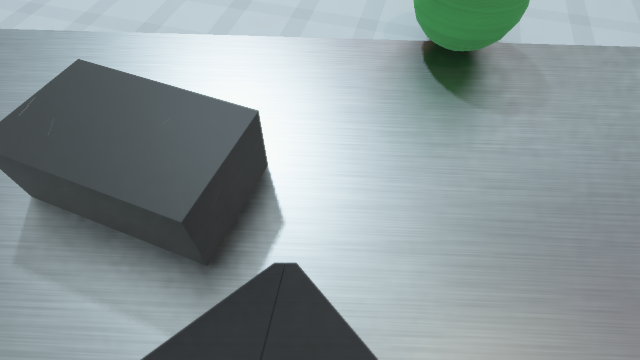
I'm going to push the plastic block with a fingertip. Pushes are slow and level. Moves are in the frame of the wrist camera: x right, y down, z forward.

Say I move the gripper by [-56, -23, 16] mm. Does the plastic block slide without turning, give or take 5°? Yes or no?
No

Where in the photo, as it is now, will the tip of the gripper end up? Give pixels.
[128, 205]

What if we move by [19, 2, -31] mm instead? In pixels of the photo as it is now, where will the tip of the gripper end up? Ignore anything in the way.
[361, 332]

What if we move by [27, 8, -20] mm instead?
[385, 337]

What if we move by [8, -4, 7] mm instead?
[313, 264]

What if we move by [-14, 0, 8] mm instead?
[243, 276]
